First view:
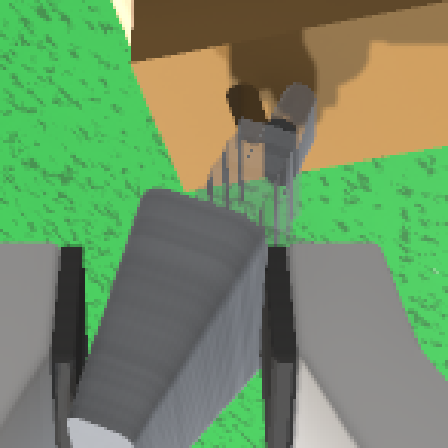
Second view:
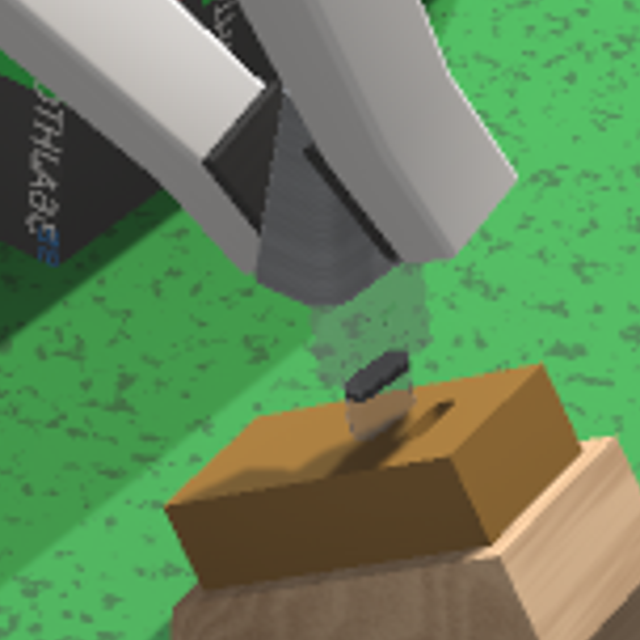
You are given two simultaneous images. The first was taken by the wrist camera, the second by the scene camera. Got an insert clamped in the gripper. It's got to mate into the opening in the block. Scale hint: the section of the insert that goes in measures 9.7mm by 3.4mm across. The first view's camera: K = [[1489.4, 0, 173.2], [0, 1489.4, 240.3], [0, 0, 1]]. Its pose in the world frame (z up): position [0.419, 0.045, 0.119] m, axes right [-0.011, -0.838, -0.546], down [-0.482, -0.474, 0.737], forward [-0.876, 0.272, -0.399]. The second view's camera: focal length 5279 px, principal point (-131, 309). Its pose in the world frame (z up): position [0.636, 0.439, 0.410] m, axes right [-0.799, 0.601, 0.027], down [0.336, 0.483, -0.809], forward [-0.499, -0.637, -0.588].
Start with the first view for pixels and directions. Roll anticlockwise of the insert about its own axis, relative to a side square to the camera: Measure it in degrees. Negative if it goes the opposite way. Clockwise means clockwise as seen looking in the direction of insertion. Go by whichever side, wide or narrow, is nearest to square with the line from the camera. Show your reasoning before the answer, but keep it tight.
Across its leading end, its midline runs from (288, 109) to (315, 117)
Square to the camera, that would run from (289, 106) to (315, 120)
So it's rolled about 19° anticlockwise
Answer: 19

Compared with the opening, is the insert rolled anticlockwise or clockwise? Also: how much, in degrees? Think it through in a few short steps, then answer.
Across its leading end, its midline runs from (288, 109) to (315, 117)
Matched to the opening, that would run from (289, 111) to (315, 114)
So it's rolled about 13° clockwise
Answer: 13° clockwise

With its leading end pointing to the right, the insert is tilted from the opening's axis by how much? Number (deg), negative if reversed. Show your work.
Leading end at (302, 113)
30 mm back along its center line: (188, 315)
If it were straight, that would be at (313, 333)
The difference has a component of 125.5 px to the left
At about 10.04 px/mm, that's 125.5 / 10.04 = 12.5 mm
Its back end leans asin(12.5 / 30) = 25° that way, so its leading end points to the right
Answer: 25

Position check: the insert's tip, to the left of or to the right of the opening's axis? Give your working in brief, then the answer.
Leading end at (302, 113), opening at (249, 114)
Gap along the axis ≈ 1.3 mm
Pushed straight in, it lands at (301, 104)
Its miss has a component of 53.1 px to the right
Scale that way ≈ 8.91 px/mm
Offset = 53.1 / 8.91 = 6.0 mm
Answer: right

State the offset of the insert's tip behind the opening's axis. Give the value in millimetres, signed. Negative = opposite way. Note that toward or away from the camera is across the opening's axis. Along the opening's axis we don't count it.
-1.3

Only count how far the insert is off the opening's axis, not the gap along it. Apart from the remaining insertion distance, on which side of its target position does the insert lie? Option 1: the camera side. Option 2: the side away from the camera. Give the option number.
1
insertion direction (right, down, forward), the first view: [0.02, -0.78, 0.63]
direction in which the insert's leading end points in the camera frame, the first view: [0.43, -0.73, 0.54]
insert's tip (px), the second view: (382, 419)
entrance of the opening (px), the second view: (426, 421)
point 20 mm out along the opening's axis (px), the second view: (356, 271)
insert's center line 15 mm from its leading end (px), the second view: (369, 314)
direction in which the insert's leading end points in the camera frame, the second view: [0.15, 0.82, 0.56]
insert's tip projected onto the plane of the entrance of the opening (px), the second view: (386, 428)

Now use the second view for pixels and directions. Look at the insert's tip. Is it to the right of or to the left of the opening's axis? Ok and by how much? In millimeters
4.6 mm left
